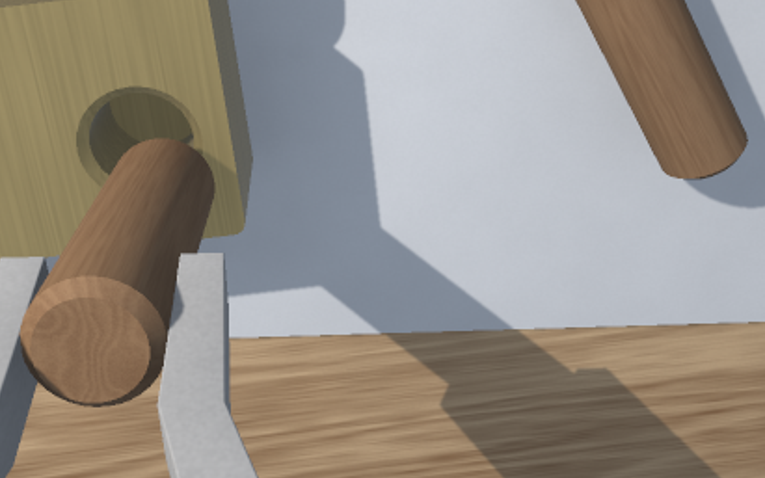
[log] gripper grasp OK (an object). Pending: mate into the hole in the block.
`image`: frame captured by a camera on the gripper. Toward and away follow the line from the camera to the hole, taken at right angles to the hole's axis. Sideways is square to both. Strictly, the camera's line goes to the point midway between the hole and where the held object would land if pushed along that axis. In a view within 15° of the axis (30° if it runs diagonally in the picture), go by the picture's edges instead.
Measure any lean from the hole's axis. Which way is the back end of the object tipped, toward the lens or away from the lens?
Toward the lens

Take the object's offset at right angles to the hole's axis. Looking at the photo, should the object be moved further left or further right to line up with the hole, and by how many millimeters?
Further left, 7.0 mm

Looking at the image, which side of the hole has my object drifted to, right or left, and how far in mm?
Right, 7.0 mm

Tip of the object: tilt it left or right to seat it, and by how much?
Left by 3°

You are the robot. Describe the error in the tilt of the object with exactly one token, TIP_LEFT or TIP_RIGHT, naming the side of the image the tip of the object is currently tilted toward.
TIP_RIGHT

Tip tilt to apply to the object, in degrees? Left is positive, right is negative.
+3°

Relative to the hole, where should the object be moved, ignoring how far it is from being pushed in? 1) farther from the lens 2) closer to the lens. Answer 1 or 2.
2

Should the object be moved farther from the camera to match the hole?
No
